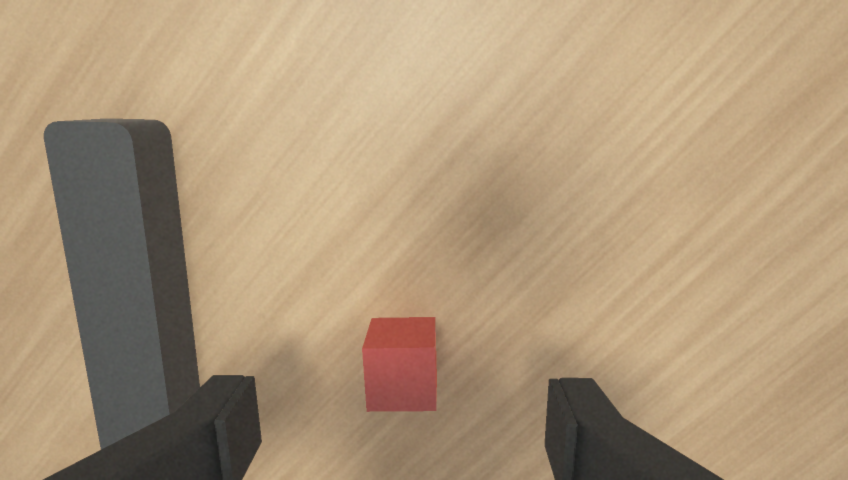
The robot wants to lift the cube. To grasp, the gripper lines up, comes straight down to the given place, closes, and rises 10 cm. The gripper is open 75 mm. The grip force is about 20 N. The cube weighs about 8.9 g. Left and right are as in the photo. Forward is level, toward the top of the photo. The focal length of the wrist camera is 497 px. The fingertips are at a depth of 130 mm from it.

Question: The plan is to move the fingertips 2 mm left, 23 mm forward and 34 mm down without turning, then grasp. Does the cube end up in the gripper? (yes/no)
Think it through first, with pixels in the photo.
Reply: Open fingertips: (285, 282) and (523, 282)
Their height above the table: 6 mm
Way in: clear.
Between the pads: nothing. They close 5 mm to the side of it.
Answer: no
